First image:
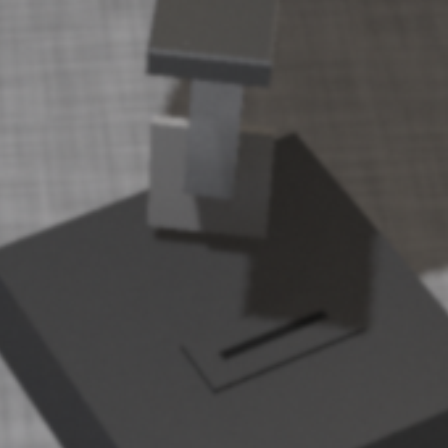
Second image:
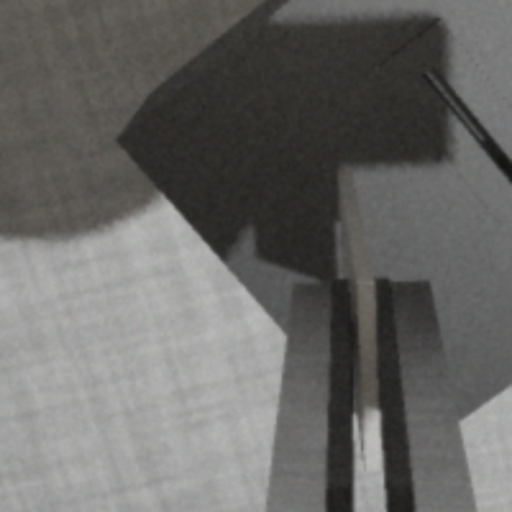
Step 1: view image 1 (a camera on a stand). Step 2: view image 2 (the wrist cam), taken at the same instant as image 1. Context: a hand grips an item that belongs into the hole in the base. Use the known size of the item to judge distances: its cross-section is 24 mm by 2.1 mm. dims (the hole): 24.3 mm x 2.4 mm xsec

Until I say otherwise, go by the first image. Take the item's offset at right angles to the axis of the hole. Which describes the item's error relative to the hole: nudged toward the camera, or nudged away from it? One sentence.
It's nudged away from the camera.

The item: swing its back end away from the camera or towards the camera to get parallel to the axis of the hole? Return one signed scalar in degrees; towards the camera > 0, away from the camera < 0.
-2

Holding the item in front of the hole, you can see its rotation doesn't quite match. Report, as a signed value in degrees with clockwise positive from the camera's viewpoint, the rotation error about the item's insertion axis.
+36 degrees
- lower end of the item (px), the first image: (206, 228)
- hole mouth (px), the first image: (273, 334)
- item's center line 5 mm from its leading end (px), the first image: (207, 212)
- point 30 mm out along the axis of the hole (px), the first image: (284, 235)
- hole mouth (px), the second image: (475, 128)
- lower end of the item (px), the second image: (347, 242)
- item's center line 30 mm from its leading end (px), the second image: (367, 367)
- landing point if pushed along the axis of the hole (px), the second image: (346, 225)
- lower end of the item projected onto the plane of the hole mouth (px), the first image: (205, 246)

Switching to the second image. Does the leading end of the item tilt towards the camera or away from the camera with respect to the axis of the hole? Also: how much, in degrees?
towards, 1°

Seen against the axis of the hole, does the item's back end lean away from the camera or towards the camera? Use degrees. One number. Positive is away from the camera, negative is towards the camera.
1
